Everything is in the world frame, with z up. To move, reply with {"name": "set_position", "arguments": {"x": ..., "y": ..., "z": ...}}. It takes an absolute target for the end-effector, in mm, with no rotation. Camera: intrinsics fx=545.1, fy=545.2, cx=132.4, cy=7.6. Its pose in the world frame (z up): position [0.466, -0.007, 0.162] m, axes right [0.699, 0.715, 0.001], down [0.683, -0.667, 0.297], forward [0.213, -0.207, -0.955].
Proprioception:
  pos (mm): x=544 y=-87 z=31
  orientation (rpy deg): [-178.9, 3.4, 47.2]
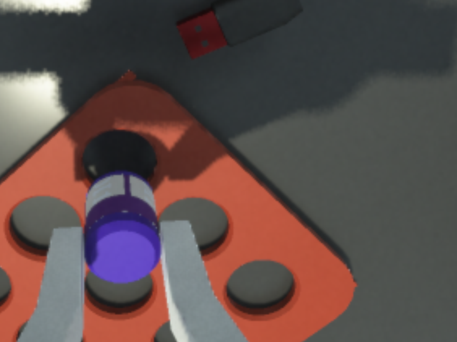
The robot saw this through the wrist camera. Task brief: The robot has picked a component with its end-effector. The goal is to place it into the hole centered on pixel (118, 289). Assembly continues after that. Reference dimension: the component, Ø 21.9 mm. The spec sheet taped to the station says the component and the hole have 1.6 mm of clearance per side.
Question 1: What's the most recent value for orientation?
[-178.9, 3.4, 47.2]
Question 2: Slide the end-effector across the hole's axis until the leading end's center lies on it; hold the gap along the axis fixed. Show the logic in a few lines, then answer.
Now at x=544 y=-87 z=31
Move by x=30 y=-31 z=0
x: 544 + 30 = 574
y: -87 - 31 = -118
z: 31 + 0 = 31
Answer: {"name": "set_position", "arguments": {"x": 574, "y": -118, "z": 31}}
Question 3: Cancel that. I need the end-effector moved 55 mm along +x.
{"name": "set_position", "arguments": {"x": 599, "y": -87, "z": 31}}
